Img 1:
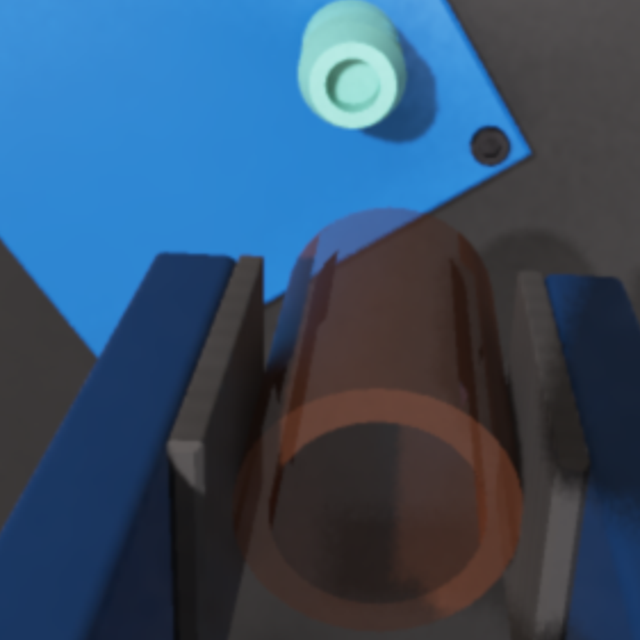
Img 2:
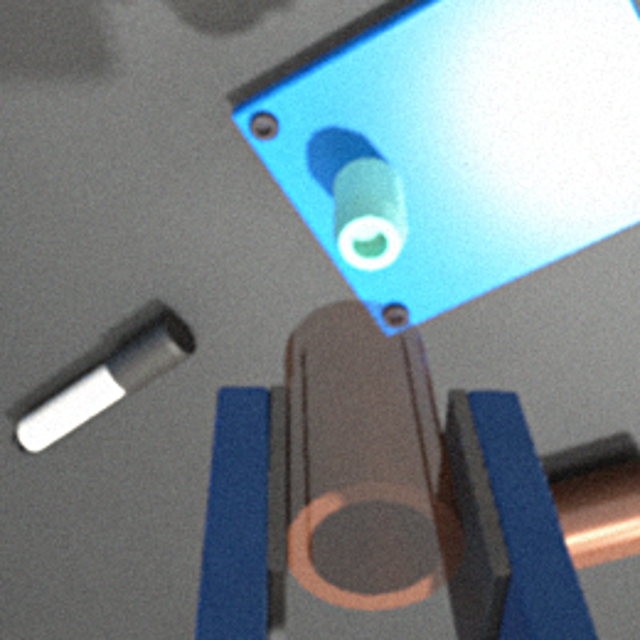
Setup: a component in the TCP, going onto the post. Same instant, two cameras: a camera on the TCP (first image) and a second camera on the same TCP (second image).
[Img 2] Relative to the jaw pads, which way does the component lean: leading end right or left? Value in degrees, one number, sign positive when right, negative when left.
0
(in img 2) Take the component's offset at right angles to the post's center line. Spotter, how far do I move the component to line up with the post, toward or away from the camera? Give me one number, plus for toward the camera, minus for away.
-10 mm
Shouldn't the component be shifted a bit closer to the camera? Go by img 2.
No
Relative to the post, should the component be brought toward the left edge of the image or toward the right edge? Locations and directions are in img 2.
It should be brought toward the right edge.
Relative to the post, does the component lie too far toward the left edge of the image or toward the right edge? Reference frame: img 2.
It lies too far toward the left edge.
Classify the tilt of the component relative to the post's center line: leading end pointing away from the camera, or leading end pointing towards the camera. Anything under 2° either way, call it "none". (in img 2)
none
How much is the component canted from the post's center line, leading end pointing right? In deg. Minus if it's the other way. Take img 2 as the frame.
-4
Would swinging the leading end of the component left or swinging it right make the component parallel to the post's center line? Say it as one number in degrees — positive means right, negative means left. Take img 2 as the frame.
4
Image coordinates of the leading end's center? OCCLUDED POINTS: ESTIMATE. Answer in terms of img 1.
(390, 303)
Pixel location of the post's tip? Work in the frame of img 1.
(352, 85)
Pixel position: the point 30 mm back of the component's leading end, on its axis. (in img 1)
(381, 463)
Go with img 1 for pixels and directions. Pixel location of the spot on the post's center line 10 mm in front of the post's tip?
(353, 104)
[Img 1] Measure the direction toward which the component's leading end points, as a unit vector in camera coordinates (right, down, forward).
[-0.03, -0.39, 0.92]
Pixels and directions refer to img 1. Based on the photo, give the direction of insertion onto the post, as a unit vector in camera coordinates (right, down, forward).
[-0.10, -0.40, 0.91]
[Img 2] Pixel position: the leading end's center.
(354, 356)
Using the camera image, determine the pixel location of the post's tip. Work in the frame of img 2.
(369, 243)
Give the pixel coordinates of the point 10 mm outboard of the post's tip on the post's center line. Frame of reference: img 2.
(370, 270)
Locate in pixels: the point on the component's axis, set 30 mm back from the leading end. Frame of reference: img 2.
(369, 505)
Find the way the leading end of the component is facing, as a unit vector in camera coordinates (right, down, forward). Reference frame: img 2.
[0.01, -0.46, 0.89]
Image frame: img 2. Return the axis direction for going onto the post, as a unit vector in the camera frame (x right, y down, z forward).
[0.08, -0.46, 0.89]
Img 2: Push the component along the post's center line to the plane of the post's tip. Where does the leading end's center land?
(353, 200)
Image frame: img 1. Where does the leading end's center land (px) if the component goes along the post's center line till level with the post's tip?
(377, 154)
